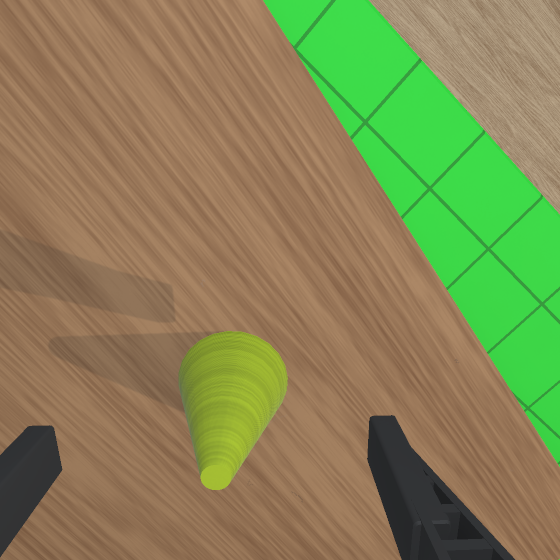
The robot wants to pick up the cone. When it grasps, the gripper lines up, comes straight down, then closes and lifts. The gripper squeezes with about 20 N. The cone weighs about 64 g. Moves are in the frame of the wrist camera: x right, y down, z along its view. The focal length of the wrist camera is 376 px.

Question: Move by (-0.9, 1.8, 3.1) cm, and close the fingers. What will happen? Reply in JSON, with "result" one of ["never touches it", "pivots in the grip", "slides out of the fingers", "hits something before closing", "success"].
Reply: {"result": "success"}

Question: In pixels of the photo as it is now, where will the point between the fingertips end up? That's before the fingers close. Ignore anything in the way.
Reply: (205, 454)

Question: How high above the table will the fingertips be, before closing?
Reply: 4.6 cm

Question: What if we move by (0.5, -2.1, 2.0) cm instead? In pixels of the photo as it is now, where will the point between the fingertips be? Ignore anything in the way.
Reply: (236, 367)

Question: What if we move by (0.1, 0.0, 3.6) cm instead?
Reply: (231, 407)

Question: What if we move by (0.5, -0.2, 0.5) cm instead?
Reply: (231, 432)
